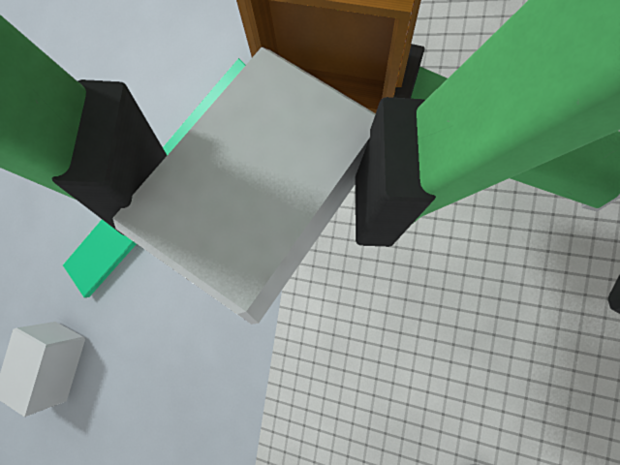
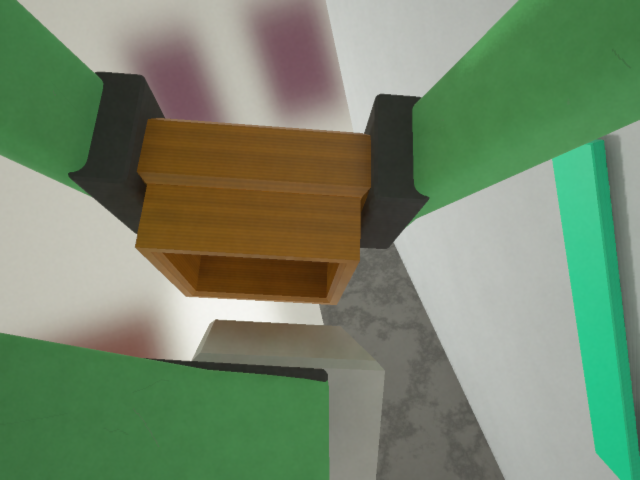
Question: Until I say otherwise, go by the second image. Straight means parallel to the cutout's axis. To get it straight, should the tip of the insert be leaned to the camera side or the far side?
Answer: Lean it 20° to the far side.

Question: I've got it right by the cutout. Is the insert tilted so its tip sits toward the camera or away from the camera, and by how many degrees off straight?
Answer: Tip toward the camera, 20°

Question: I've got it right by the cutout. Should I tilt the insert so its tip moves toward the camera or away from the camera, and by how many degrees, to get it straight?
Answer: Tip away from the camera, 20°

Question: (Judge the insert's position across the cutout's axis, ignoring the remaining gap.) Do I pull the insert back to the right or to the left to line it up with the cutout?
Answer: left

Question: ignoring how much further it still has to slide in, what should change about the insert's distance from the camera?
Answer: make it farther

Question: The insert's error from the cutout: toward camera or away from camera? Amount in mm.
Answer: Toward camera, 2 mm.
